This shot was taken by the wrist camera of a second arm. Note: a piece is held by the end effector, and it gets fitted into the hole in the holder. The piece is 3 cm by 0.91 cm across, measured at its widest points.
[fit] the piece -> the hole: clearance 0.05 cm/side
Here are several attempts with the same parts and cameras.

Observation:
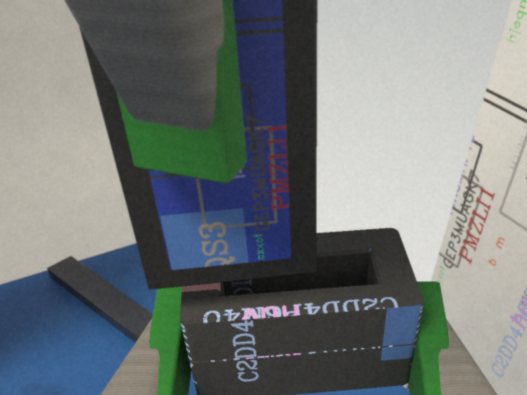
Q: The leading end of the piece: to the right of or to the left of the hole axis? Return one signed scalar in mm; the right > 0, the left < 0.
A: -12.4
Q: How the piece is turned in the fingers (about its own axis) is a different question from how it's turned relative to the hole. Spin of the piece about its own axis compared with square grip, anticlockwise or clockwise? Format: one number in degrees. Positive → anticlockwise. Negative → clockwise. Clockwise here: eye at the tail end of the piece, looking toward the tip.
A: +27.3
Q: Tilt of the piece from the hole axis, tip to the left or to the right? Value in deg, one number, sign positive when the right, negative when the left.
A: 0.0
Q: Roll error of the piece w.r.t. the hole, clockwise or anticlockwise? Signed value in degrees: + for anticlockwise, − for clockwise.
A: +2.4
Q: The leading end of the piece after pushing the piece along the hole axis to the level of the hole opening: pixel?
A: (235, 294)

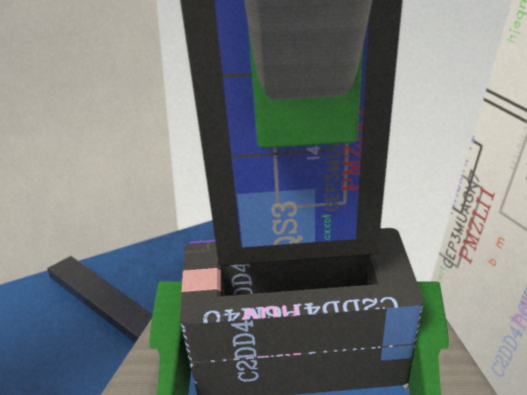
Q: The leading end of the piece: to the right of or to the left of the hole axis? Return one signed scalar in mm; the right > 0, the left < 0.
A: 0.0
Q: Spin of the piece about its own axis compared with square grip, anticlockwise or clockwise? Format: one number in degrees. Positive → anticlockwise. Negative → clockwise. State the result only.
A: 0.0
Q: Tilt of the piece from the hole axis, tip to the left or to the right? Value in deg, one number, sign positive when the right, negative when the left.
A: 0.0
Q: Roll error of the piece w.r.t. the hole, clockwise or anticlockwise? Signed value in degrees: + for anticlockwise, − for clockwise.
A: 0.0
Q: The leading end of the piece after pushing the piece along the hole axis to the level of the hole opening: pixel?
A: (297, 271)

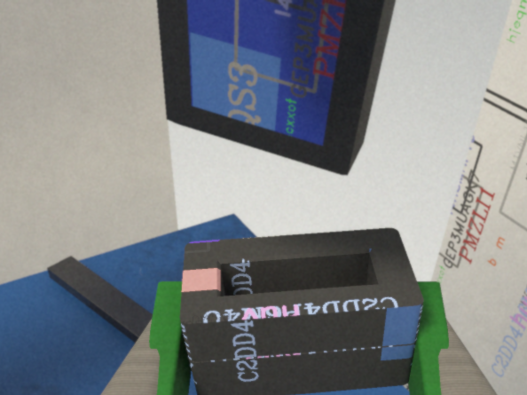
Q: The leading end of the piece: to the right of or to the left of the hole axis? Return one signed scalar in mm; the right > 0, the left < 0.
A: -4.7
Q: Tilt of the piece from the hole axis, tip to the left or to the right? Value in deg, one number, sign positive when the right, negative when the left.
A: -6.7
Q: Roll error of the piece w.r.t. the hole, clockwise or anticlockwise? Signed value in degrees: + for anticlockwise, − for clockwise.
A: -24.8
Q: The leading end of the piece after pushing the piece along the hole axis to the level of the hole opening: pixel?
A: (274, 283)

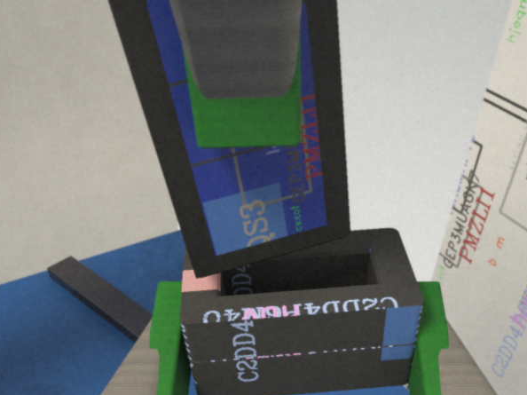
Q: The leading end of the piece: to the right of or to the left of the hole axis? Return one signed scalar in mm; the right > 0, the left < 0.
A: -5.3
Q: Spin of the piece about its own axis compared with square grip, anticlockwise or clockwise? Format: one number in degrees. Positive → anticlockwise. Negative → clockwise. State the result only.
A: +15.2
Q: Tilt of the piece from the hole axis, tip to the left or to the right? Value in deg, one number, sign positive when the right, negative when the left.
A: +5.3
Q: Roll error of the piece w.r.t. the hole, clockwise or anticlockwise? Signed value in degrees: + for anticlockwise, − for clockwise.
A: +11.7
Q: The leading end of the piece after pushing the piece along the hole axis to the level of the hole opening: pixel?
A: (271, 274)

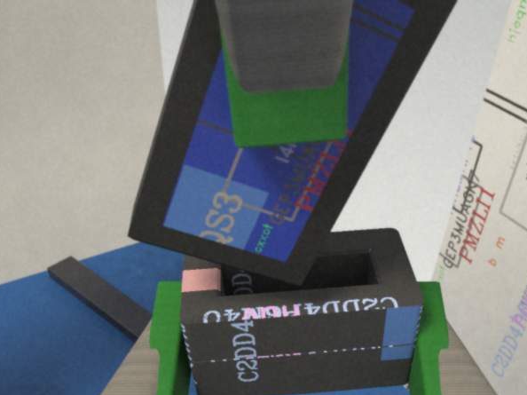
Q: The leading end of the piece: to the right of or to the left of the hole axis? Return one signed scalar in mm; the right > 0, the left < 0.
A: -14.7
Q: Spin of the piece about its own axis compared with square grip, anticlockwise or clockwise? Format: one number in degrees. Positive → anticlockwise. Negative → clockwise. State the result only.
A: -0.5
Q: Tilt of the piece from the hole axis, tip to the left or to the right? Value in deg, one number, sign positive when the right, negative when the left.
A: -25.2
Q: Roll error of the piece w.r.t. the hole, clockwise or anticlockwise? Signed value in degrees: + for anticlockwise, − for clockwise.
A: 0.0
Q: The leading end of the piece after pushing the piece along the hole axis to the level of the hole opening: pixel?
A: (224, 308)

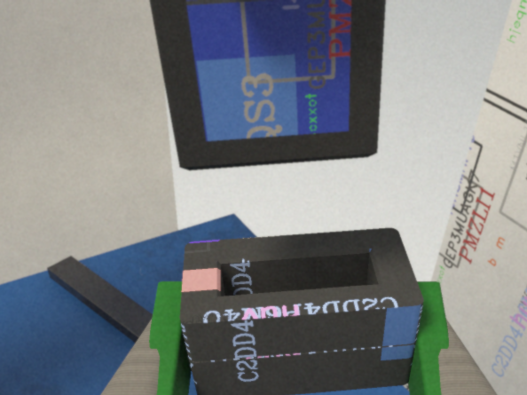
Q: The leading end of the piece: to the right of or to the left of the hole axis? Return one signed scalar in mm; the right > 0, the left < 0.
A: -2.8
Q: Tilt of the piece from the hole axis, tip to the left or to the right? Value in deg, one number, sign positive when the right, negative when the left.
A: +0.8
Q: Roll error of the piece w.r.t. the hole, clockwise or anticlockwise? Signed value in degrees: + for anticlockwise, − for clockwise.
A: 0.0
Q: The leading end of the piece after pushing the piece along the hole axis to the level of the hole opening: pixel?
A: (284, 292)

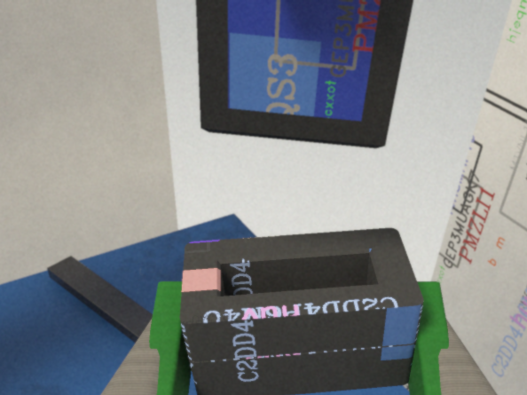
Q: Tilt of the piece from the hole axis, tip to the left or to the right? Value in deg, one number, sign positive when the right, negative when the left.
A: -5.6
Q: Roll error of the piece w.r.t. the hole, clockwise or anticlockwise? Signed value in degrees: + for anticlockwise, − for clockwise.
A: -8.1
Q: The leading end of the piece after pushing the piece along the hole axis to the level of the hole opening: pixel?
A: (297, 265)

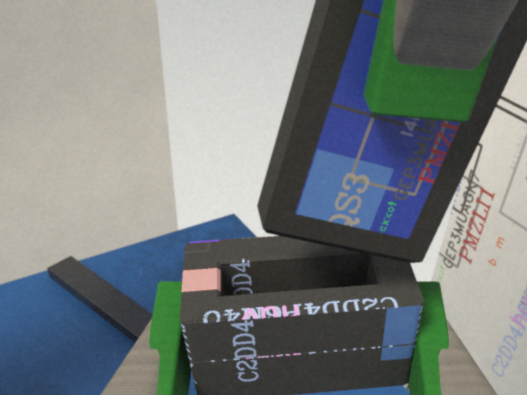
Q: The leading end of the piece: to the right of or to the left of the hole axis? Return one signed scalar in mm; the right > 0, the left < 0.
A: +7.7
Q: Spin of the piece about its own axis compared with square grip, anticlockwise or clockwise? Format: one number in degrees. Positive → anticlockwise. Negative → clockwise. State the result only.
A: +0.7
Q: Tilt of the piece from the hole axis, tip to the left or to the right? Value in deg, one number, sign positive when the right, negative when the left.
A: -17.9
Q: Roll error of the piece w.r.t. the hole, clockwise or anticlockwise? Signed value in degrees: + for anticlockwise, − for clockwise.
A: +2.3
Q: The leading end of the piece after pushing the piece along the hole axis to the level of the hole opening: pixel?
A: (336, 289)
